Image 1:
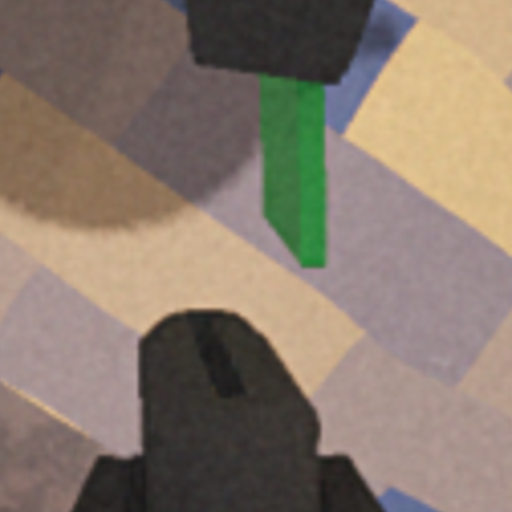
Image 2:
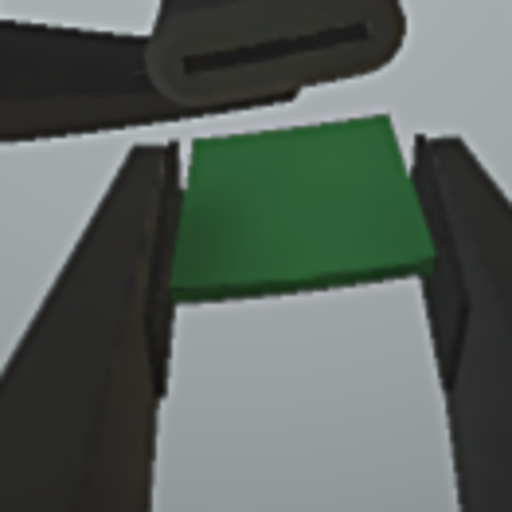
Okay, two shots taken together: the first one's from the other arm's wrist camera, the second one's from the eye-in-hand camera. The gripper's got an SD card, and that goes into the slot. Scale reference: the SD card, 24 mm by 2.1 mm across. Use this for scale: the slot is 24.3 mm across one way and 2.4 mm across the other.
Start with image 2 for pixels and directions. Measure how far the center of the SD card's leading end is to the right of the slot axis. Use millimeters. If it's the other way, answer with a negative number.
1.1

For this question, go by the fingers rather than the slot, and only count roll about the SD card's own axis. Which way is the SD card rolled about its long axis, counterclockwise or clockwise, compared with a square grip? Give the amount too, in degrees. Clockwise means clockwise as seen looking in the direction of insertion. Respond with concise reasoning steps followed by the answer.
Across its leading end, its midline runs from [194, 145] to [389, 119]
Square in the fingers, that would run from [193, 134] to [389, 130]
So it's rolled about 7° counterclockwise
=> counterclockwise, 7°

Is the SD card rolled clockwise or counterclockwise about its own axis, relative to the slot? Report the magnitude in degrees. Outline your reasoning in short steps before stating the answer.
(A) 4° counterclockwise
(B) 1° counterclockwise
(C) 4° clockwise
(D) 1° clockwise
Across its leading end, its midline runs from [194, 145] to [389, 119]
Matched to the slot, that would run from [195, 151] to [388, 114]
So it's rolled about 4° clockwise
=> C

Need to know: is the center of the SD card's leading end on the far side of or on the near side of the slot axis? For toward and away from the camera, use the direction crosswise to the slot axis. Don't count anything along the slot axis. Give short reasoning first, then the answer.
Image 2: leading end at [291, 134], slot at [277, 49]
Image 1: leading end at [291, 239], slot at [213, 350]
Let g be the gap along the axis, d the offset away from image 2's camera, and s the offset to the right in image 2
s ≈ 1.1 mm
In image 2 it looks 10.4 mm out along the axis: 0.36 g + 0.93 d - 0.01 s = 10.4
In image 1 it looks 9.9 mm out along the axis: 0.95 g + 0.31 s = 9.9
Solving: g = 10.1 mm, d = 7.3 mm
=> far side
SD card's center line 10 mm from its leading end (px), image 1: [288, 131]
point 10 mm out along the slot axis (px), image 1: [211, 245]
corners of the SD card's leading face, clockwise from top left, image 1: [263, 218], [283, 217], [327, 267], [301, 269]
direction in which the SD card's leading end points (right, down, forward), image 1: [0.04, 1.00, 0.06]
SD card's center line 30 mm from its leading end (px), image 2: [302, 273]
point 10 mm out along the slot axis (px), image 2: [279, 80]
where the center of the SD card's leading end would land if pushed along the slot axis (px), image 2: [288, 100]
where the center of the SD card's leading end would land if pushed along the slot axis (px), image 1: [291, 344]
